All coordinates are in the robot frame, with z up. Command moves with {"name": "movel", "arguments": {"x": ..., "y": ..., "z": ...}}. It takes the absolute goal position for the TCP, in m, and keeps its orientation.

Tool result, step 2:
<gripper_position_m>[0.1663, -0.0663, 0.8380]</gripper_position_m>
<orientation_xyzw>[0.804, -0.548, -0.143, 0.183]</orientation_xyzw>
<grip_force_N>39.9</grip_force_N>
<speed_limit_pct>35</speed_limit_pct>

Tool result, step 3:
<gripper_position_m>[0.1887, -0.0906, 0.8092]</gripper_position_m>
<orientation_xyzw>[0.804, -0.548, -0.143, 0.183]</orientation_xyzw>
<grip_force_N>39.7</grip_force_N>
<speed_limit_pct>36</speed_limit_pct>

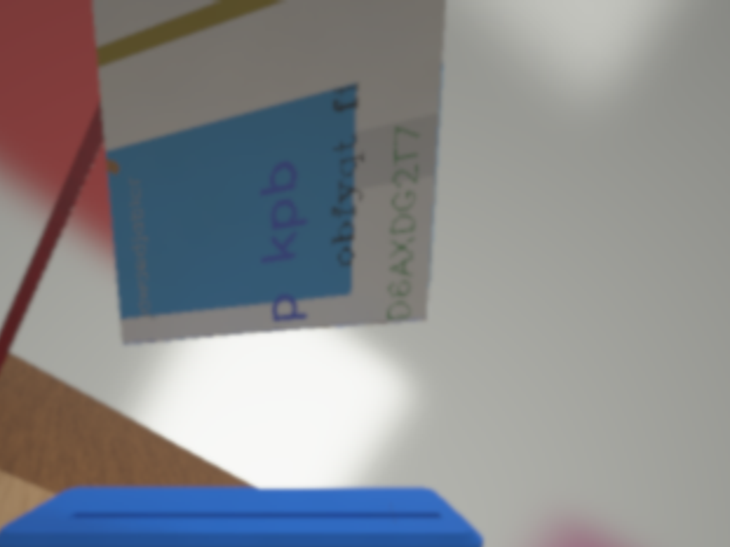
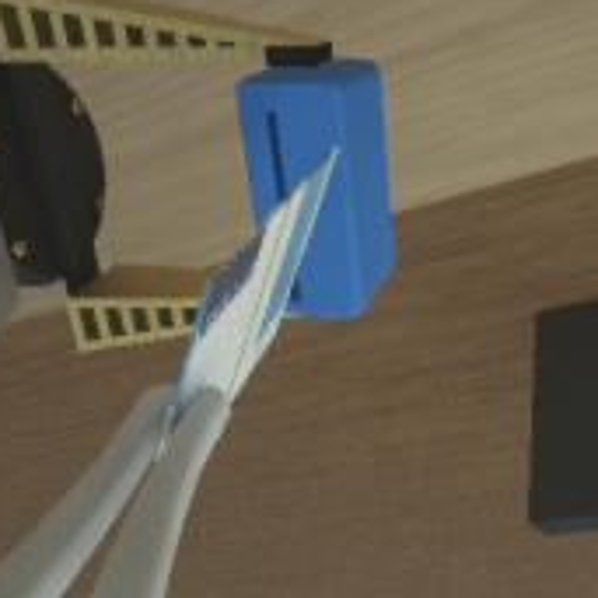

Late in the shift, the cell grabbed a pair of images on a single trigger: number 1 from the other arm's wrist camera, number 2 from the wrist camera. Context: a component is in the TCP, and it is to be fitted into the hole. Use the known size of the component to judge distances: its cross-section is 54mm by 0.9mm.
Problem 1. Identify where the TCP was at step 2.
[0.1663, -0.0663, 0.8380]
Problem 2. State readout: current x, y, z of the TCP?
[0.1887, -0.0906, 0.8092]
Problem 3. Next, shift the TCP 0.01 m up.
{"name": "movel", "arguments": {"x": 0.1887, "y": -0.0906, "z": 0.8192}}
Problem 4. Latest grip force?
39.7 N
